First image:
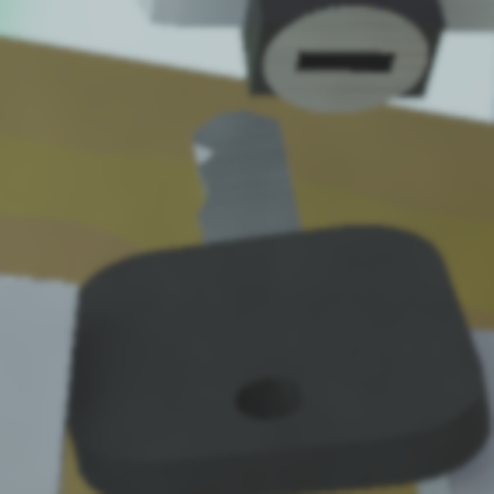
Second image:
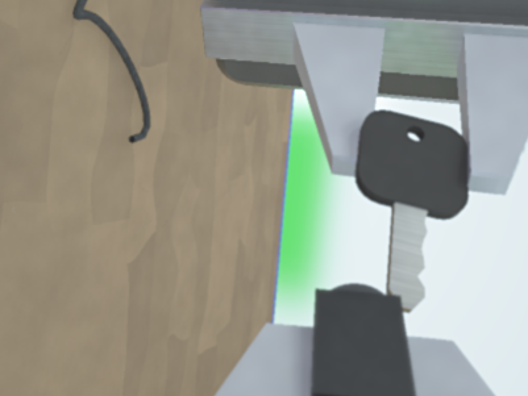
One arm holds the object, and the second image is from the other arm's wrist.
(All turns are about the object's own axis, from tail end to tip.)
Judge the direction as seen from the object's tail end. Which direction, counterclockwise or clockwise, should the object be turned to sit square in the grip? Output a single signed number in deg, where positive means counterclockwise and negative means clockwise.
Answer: -15
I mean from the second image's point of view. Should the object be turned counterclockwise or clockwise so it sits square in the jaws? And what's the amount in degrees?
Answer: 15° counterclockwise
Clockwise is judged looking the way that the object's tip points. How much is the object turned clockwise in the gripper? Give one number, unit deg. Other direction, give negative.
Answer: -15
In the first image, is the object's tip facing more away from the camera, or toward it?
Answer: Away
